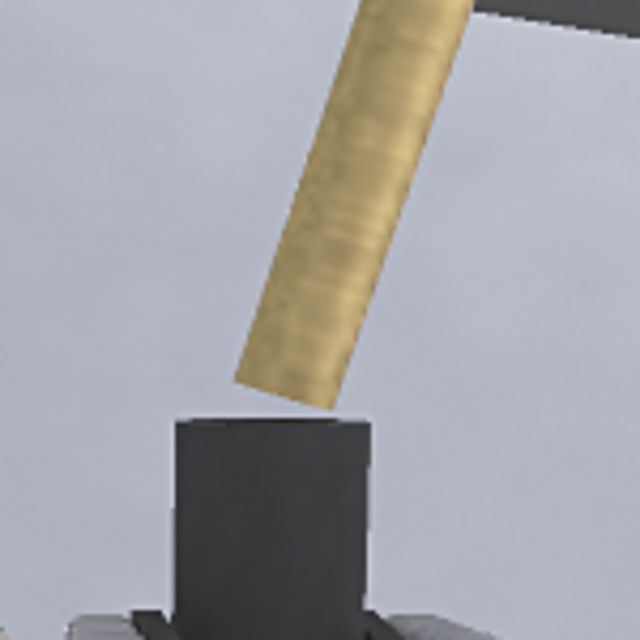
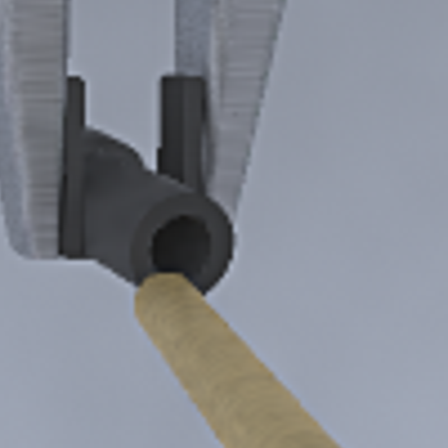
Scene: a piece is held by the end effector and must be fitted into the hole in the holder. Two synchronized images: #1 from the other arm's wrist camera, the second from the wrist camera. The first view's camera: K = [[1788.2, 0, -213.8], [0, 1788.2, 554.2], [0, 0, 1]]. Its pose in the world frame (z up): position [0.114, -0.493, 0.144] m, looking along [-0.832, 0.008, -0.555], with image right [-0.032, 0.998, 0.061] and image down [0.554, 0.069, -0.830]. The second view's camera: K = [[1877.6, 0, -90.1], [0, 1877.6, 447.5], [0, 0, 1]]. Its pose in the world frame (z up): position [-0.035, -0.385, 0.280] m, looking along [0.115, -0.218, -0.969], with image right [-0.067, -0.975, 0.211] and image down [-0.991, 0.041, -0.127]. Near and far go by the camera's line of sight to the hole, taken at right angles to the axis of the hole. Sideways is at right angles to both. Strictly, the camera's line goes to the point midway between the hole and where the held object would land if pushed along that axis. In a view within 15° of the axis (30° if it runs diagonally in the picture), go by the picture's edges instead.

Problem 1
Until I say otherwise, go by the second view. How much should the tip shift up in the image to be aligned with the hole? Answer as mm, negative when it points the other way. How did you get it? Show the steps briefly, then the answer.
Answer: Tip at x=165, y=304, hole at x=182, y=248
Gap along the axis ≈ 1.6 mm
Pushed straight in, it lands at x=159, y=300
Its miss has a component of 56.0 px down in the image
Scale that way ≈ 9.08 px/mm
Offset = 56.0 / 9.08 = 6.2 mm
So: 6.2
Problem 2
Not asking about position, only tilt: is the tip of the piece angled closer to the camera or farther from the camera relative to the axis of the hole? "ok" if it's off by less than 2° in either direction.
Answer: farther
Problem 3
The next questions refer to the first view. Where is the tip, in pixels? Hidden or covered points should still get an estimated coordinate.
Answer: x=282, y=395
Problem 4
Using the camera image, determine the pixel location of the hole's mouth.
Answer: x=272, y=421
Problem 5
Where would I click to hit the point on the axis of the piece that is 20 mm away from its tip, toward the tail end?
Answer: x=379, y=112
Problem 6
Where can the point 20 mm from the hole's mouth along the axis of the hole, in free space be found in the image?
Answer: x=280, y=115
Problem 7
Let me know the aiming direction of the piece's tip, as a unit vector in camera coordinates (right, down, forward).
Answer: [-0.27, 0.94, 0.19]
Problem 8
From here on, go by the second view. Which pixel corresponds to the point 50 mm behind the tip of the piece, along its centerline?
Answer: x=251, y=413
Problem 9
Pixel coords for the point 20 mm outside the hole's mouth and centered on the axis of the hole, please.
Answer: x=265, y=295
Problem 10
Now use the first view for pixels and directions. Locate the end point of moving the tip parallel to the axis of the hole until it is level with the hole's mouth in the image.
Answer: x=281, y=417
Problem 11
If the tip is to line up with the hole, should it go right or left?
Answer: left
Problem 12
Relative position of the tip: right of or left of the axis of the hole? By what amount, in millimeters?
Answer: right, 0.6 mm
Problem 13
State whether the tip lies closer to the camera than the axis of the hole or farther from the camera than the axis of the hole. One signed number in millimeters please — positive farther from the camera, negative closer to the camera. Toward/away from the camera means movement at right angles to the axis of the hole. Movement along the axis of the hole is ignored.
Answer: 6.2
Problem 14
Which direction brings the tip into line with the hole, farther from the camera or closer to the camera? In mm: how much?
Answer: closer, 6.2 mm
